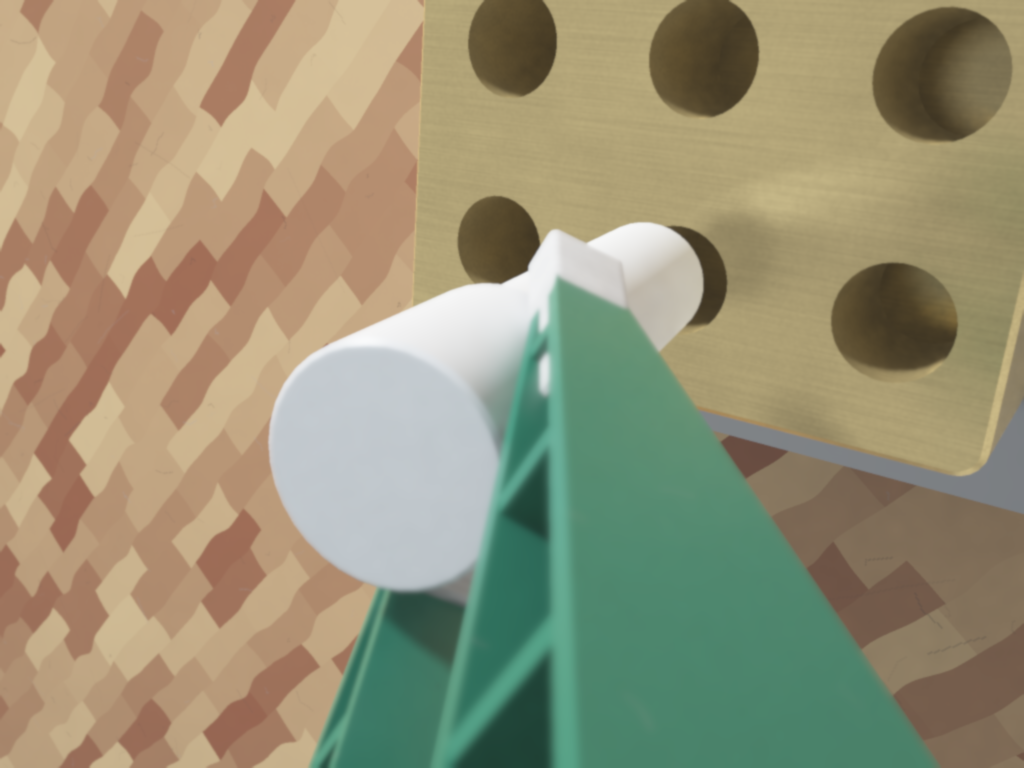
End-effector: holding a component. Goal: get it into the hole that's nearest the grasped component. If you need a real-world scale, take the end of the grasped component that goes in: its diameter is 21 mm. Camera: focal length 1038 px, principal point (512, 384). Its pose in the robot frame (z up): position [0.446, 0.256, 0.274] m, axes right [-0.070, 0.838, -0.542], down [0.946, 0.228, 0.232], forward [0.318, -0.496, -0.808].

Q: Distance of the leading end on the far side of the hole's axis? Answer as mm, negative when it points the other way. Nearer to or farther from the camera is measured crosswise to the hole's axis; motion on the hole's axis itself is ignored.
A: -4

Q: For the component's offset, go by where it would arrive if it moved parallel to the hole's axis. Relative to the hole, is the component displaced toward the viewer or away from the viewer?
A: Toward the viewer

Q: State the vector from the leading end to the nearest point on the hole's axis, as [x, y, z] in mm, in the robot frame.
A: [3.5, -2.6, 0.0]

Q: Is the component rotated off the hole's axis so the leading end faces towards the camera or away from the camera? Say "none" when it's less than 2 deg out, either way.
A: away

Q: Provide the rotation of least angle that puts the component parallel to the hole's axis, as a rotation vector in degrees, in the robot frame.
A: [12, 1, 0]

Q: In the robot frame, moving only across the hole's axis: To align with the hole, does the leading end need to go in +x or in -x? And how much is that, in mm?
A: +x, 4 mm

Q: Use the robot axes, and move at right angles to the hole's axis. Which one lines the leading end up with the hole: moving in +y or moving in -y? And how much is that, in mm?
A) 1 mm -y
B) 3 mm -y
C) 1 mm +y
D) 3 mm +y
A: B
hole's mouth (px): (675, 280)
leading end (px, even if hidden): (646, 280)
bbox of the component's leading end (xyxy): [600, 232, 693, 327]
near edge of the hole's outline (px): (724, 263)
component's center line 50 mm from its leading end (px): (557, 344)
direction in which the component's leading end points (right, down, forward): [0.36, -0.26, 0.90]
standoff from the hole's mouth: 19 mm
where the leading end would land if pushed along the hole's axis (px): (689, 265)
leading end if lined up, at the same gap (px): (631, 296)
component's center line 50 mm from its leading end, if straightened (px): (490, 334)
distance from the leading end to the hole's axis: 4 mm
